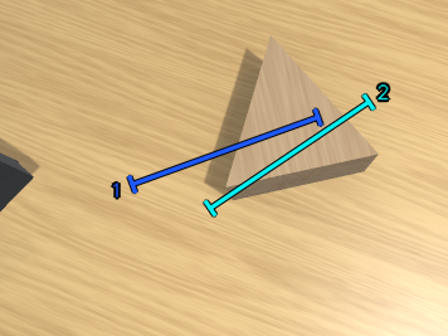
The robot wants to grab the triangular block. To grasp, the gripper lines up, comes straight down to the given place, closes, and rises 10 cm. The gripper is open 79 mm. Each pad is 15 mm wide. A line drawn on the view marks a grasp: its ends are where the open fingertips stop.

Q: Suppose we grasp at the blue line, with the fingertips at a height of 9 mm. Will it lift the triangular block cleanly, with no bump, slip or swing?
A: No
